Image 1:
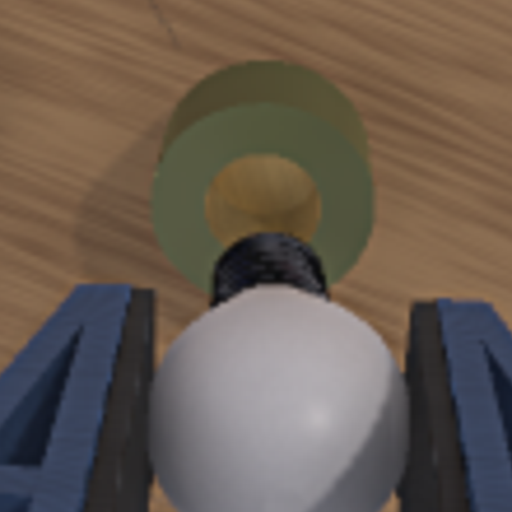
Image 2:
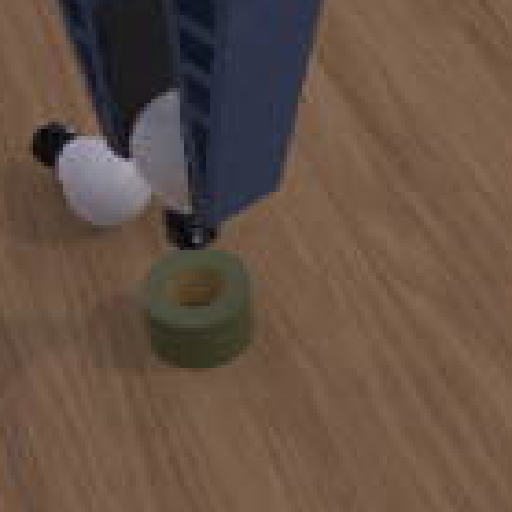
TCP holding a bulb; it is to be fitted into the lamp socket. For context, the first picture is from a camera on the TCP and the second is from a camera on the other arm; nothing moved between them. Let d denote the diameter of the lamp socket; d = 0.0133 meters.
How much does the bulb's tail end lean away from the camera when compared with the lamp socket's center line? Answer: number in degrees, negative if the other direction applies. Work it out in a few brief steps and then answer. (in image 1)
Leading end at (268, 280)
30 mm back along its center line: (280, 452)
If it were straight, that would be at (260, 454)
The difference has a component of 2.6 px nearer to the camera
At about 9.74 px/mm, that's 2.6 / 9.74 = 0.3 mm
Its tail end leans asin(0.3 / 30) = 1° that way, so its leading end points further from the camera
So: -1

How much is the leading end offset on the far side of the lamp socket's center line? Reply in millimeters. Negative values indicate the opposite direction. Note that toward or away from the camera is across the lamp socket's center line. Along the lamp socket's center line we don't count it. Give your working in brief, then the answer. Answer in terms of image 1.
Image 1: leading end at (268, 280), lamp socket at (262, 208)
Image 2: leading end at (192, 233), lamp socket at (195, 285)
Let g be the gap along the axis, d the offset away from image 1's camera, and s the offset to the right in image 1
s ≈ 1.0 mm
In image 1 it looks 7.3 mm out along the axis: 0.43 g + 0.9 d - 0.01 s = 7.3
In image 2 it looks 11.6 mm out along the axis: 0.7 g - 0.39 d - 0.59 s = 11.6
Solving: g = 17.3 mm, d = -0.2 mm
So: -0.2

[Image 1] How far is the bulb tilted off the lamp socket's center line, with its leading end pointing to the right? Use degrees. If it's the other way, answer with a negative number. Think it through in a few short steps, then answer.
Leading end at (268, 280)
30 mm back along its center line: (280, 452)
If it were straight, that would be at (260, 454)
The difference has a component of 20.3 px to the right
At about 12.06 px/mm, that's 20.3 / 12.06 = 1.7 mm
Its tail end leans asin(1.7 / 30) = 3° that way, so its leading end points to the left
So: -3

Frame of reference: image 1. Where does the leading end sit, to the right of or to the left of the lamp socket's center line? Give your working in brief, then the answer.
Leading end at (268, 280), lamp socket at (262, 208)
Gap along the axis ≈ 17.2 mm
Pushed straight in, it lands at (271, 208)
Its miss has a component of 8.7 px to the right
Scale that way ≈ 8.81 px/mm
Offset = 8.7 / 8.81 = 1.0 mm
So: Right

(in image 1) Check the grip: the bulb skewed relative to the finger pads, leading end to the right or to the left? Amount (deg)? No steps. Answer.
Left, 3°
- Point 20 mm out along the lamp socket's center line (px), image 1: (257, 294)
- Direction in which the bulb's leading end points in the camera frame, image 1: [-0.02, -0.50, 0.86]
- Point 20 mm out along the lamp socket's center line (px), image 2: (188, 221)
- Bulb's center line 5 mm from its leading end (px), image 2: (191, 216)
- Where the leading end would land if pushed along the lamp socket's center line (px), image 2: (198, 287)
